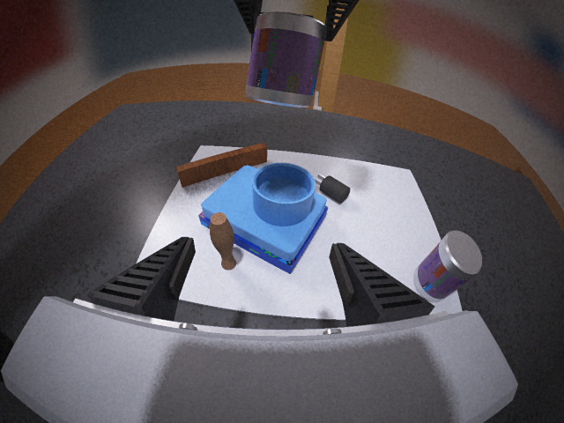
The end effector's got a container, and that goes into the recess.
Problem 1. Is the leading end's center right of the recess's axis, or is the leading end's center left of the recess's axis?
Left

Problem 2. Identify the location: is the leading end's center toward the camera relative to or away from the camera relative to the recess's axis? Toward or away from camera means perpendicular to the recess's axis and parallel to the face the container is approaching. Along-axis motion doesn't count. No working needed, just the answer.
Away

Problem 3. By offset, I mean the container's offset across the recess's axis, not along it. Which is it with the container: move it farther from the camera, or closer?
Move it closer to the camera, 4 mm.

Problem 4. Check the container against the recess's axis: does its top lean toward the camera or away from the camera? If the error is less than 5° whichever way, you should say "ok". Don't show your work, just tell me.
Away

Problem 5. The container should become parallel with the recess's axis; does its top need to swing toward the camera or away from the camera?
Toward

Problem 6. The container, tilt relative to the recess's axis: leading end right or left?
Left

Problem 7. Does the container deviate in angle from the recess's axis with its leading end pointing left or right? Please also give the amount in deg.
Left, 6°
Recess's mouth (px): [284, 180]
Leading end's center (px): [278, 100]
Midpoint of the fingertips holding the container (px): [289, 35]
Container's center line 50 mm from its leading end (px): [288, 43]
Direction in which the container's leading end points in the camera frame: [-0.16, 0.81, 0.56]
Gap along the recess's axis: 84 mm
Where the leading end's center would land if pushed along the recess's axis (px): [273, 177]
